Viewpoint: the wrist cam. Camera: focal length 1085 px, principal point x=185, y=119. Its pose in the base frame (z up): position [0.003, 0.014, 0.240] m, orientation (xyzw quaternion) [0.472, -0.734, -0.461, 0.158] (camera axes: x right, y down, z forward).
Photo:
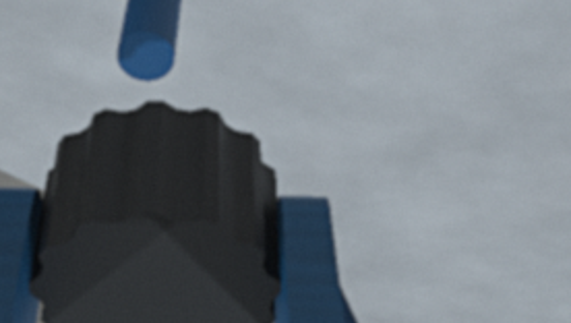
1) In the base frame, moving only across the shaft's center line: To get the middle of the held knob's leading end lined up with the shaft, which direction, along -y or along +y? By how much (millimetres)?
1 mm +y

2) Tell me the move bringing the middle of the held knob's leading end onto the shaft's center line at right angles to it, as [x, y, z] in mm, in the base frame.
[4.4, 1.2, -0.8]

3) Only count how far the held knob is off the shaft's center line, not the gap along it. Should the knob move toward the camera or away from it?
toward

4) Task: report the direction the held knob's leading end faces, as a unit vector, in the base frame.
[-0.13, 0.27, -0.95]

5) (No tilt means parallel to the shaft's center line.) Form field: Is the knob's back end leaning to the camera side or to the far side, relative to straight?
The back end leans 7° to the far side.

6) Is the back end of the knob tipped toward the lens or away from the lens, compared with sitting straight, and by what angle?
Away from the lens, 7°
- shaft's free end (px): x=145, y=57
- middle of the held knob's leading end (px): x=162, y=185
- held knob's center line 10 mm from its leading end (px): x=157, y=264
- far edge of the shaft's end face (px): x=142, y=81
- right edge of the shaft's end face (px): x=174, y=61
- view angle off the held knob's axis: 47°
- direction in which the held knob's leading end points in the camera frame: [0.03, -0.68, 0.73]
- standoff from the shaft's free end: 18 mm
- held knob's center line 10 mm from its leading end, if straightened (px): x=153, y=254
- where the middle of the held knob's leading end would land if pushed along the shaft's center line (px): x=173, y=84
